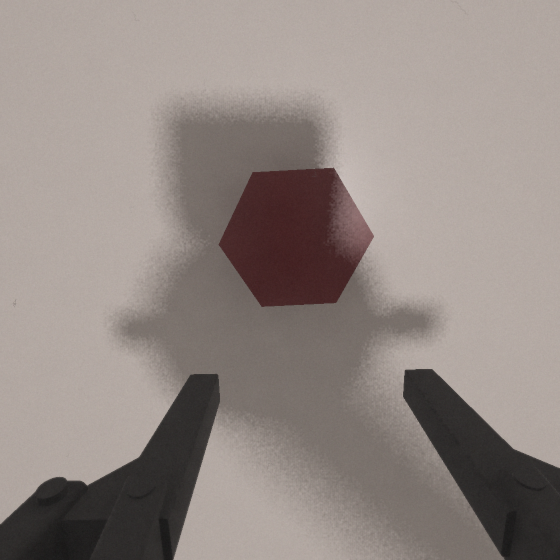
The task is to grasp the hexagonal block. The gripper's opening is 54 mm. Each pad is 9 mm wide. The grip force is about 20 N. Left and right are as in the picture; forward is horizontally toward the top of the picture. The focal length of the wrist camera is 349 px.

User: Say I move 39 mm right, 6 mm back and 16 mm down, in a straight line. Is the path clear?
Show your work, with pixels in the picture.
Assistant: Path of the gripper's tip: (311, 385) to (420, 377)
Height above the table: 56 mm to 40 mm
Nothing is in the way.
Answer: Yes.
